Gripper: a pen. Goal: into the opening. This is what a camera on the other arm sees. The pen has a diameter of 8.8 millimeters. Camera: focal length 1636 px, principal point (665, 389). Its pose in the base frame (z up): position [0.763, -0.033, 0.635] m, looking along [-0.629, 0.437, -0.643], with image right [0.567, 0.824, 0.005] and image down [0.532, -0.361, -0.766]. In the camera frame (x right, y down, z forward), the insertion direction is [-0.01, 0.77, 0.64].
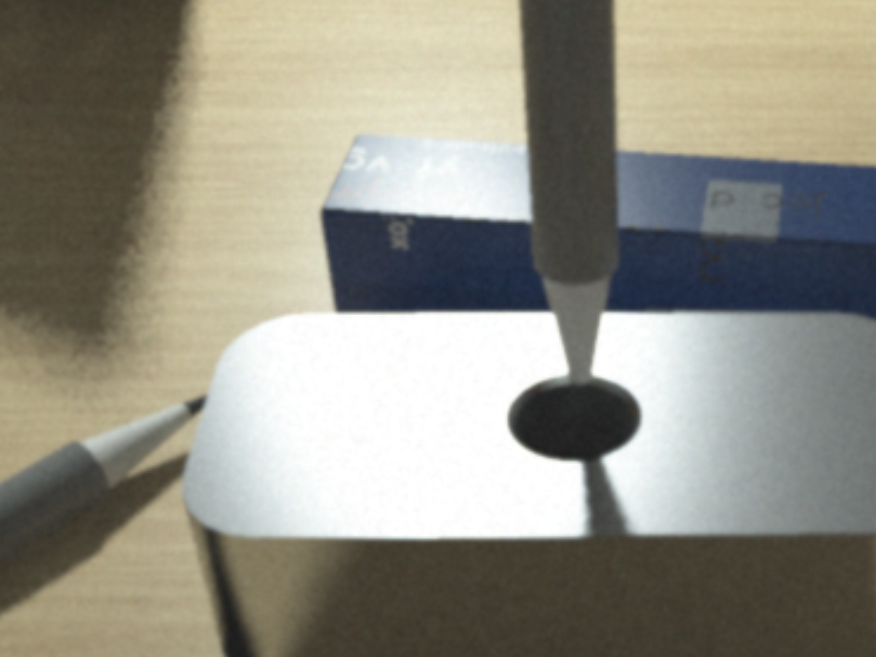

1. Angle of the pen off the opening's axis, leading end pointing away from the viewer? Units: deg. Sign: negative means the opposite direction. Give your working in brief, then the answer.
If it were straight, the pen would be seen about 49° from end-on
It's seen about 49° from end-on
Its tail end leans 49 - 49 = 0°
Answer: 0
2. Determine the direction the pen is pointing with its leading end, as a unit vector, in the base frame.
[0.00, 0.00, -1.00]
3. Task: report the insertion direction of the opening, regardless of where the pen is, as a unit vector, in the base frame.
[0.00, 0.00, -1.00]
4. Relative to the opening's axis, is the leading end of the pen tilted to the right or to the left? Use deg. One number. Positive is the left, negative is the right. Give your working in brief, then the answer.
Leading end at (581, 412)
30 mm back along its center line: (573, 180)
If it were straight, that would be at (573, 180)
The difference has a component of 0.0 px to the right
At about 10.21 px/mm, that's 0.0 / 10.21 = 0.0 mm
Its tail end leans asin(0.0 / 30) = 0° that way
Answer: 0
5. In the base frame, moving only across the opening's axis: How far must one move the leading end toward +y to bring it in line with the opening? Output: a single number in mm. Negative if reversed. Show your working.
Move to the right ≈ -0.9 mm, along [0.51, 0.86, 0.00]
Move away from the viewer ≈ -0.4 mm, along [-0.86, 0.51, 0.00]
y: -0.9 × 0.86 + -0.4 × 0.51 = -1.0 mm
Answer: -1.0
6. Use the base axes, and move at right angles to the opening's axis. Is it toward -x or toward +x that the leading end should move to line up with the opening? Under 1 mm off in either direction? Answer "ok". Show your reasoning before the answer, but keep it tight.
Move to the right ≈ -0.9 mm, along [0.51, 0.86, 0.00]
Move away from the viewer ≈ -0.4 mm, along [-0.86, 0.51, 0.00]
x: -0.9 × 0.51 + -0.4 × -0.86 = -0.1 mm
Answer: ok
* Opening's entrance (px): (573, 416)
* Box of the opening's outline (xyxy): [513, 377, 634, 457]
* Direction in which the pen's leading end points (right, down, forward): [-0.01, 0.77, 0.64]
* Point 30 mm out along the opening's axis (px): (564, 184)
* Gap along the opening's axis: 0.1 mm
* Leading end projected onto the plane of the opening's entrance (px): (581, 413)
